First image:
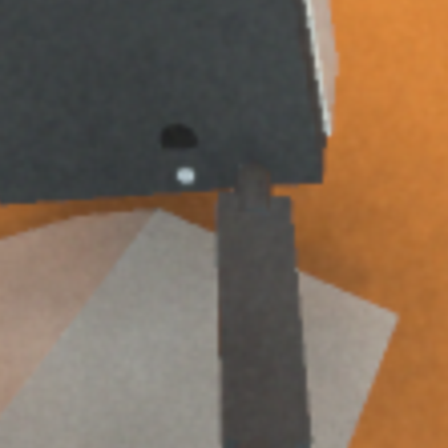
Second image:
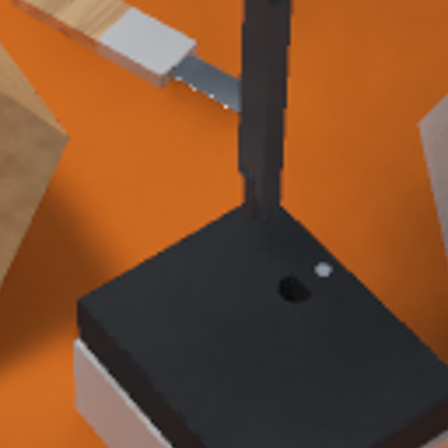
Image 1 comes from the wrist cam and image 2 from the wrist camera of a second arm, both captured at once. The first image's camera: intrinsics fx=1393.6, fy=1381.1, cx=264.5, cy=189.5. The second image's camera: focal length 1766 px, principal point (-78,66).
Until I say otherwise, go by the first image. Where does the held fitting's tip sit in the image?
(251,176)

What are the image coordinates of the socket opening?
(178,139)

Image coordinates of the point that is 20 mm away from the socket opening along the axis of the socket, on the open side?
(153,250)

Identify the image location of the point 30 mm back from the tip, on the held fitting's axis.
(262,376)

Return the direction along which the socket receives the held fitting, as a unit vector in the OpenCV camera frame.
[0.08, -0.62, 0.78]

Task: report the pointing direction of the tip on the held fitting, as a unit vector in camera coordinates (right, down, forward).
[-0.04, -0.66, 0.75]

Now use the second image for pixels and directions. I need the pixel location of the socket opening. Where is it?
(294,289)

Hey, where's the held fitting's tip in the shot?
(257,210)

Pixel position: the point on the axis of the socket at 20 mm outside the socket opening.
(306,197)

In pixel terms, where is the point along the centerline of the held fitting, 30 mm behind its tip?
(265,40)

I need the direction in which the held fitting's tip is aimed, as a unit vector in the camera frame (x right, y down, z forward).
[0.09, 0.77, 0.63]

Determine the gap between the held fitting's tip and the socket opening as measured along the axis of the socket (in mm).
7.2 mm

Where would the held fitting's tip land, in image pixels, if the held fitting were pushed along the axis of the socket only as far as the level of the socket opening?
(254,243)

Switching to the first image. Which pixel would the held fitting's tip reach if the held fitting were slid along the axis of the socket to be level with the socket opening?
(257,138)

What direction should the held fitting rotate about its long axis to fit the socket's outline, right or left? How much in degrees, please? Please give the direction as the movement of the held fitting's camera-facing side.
Can't tell exactly from this view: somewhere between 23° left and 5° right. I'd look again from closer, or from another side.

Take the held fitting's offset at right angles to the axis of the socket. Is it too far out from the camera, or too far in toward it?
Too far in toward the camera, 2.3 mm.

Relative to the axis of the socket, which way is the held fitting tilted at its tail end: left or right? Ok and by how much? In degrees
right, 7°

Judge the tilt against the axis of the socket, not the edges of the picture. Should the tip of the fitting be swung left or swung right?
It should be swung right.

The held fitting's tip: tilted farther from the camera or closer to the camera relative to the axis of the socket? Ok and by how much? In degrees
closer, 1°

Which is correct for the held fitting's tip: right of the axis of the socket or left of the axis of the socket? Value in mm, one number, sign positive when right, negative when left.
9.1

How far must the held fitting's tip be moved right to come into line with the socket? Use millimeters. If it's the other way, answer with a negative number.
-9.1
